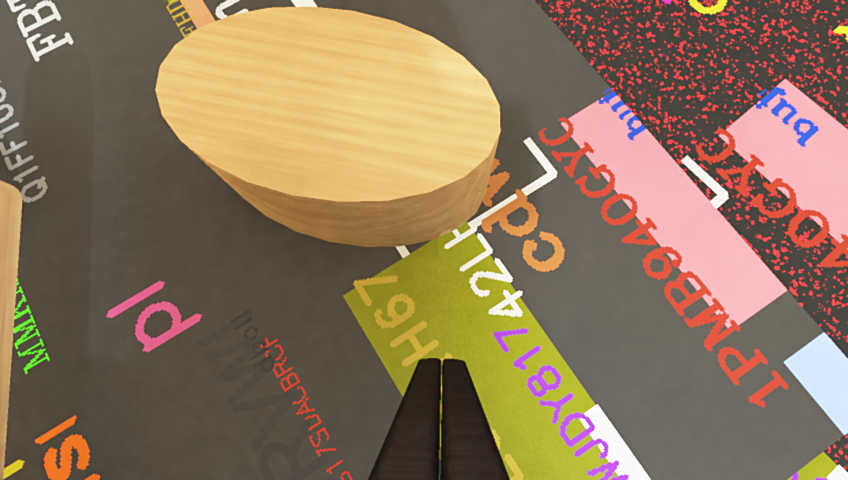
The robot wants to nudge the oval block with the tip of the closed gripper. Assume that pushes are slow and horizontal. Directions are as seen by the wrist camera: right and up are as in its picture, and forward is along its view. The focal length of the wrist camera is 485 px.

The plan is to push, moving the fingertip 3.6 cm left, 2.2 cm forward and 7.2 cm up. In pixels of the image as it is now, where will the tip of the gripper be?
(319, 107)

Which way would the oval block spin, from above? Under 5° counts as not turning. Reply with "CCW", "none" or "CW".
none

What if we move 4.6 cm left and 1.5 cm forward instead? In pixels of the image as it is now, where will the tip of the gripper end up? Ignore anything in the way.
(276, 352)

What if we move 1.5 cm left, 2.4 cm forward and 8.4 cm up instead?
(388, 69)
